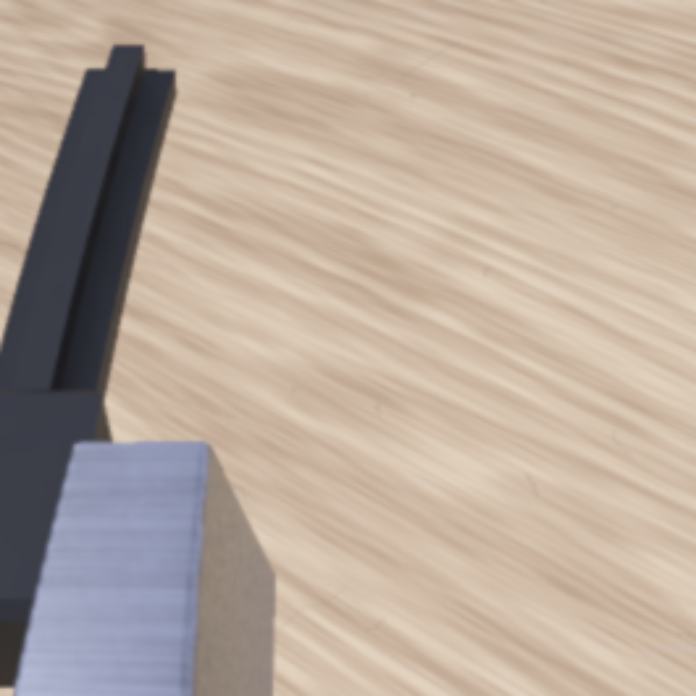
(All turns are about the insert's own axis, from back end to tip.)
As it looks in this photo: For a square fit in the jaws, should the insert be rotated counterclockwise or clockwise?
counterclockwise

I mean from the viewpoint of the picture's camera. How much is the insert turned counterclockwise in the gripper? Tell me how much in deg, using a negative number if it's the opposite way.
-12

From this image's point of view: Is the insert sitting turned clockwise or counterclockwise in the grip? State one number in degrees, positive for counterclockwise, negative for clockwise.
-12

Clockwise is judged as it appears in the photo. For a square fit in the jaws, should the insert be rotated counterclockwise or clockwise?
counterclockwise
